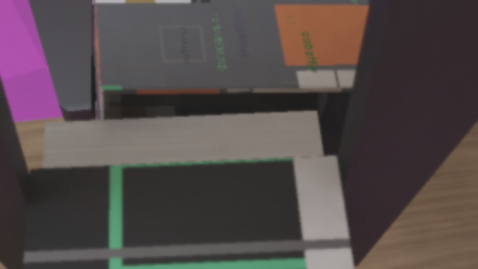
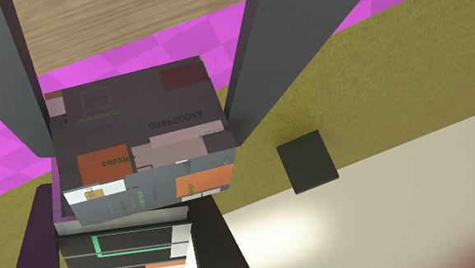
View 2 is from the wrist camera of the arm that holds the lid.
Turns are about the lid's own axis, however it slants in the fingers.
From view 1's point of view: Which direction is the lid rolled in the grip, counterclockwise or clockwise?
Clockwise
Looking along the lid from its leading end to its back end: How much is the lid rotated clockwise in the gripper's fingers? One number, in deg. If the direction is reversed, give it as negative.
10.9
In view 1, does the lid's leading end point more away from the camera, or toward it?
Toward
